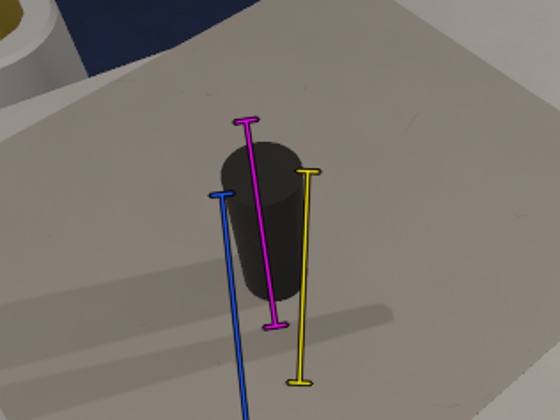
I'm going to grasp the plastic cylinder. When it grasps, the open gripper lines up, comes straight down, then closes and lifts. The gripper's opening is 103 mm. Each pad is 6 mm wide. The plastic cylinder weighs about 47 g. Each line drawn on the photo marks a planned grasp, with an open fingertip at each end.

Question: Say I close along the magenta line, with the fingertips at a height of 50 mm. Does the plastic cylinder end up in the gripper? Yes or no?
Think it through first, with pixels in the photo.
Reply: Open fingertips: [246, 120] and [275, 326]
Way in: clear.
The fingers overlap it by 21 mm from their tips.
Width at the pads: 30 mm
Once gripped, the pads press on it head-on.
Weight: about 47 g
Center of mass: [269, 229], 3 mm horizontally from the middle of where it's gripped
The pads can hold that.
Answer: Yes
